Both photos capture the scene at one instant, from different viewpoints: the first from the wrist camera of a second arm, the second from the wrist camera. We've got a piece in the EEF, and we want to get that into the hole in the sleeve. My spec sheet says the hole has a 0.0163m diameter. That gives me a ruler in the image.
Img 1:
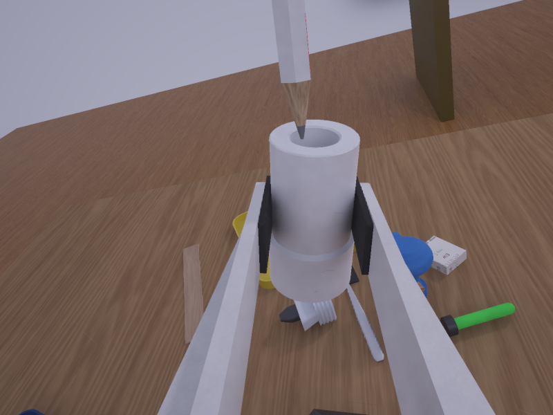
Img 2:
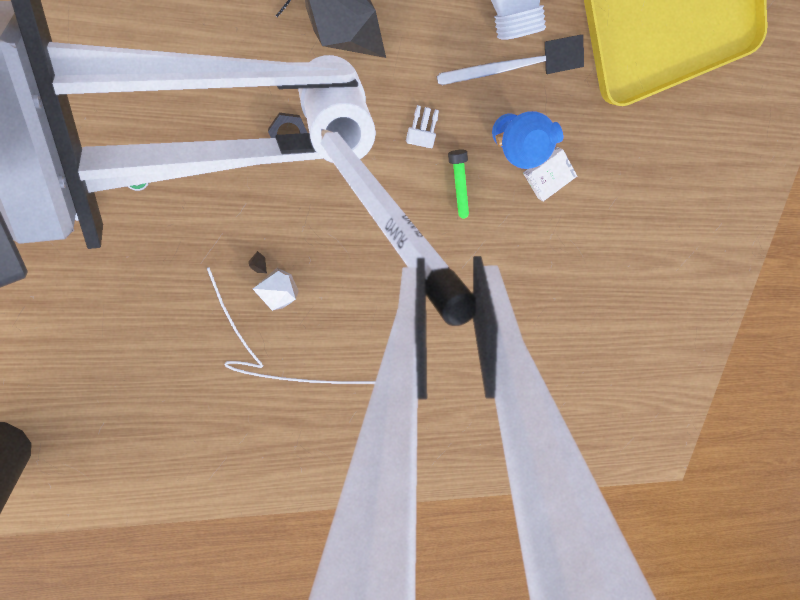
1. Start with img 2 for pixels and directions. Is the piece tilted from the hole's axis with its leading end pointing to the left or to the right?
left
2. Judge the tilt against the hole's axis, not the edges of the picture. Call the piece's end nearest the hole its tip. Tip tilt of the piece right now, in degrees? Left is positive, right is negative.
+9°
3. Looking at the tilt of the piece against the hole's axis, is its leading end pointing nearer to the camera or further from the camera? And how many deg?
further, 4°
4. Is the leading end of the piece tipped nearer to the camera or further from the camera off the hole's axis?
further
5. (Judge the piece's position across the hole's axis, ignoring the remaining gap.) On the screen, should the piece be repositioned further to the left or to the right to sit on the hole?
It should be repositioned further to the right.
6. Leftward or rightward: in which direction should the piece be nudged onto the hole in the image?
Rightward
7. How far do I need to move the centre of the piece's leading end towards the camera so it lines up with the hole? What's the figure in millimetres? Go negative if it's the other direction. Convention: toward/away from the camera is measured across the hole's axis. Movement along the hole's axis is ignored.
-6.3
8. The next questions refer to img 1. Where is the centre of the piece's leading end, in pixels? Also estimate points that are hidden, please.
(302, 138)
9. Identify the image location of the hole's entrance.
(314, 135)
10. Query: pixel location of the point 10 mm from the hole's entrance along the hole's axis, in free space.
(315, 105)
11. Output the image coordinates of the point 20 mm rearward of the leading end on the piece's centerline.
(295, 69)
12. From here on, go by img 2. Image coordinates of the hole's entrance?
(343, 134)
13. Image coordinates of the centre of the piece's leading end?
(321, 129)
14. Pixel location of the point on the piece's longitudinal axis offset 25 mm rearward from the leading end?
(336, 148)
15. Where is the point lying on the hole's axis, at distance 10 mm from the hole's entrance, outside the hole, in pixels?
(346, 144)
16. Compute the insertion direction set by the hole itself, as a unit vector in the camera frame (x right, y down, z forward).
[-0.21, -0.63, 0.75]
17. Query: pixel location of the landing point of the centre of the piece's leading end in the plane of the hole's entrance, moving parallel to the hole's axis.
(321, 126)
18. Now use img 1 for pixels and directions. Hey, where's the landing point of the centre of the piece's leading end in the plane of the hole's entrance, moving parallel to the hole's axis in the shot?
(302, 149)
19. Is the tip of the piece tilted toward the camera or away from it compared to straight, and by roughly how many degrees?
Toward the camera, 8°
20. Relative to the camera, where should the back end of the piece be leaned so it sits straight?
Toward the camera
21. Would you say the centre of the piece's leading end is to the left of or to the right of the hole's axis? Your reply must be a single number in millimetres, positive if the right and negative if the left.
-3.8
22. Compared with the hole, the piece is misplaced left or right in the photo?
Left
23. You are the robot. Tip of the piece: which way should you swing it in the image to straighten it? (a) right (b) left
b
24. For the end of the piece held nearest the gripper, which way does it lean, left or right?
left
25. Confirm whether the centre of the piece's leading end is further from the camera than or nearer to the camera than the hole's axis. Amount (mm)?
nearer, 10.0 mm
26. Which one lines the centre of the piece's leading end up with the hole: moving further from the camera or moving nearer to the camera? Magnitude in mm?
further, 10.0 mm
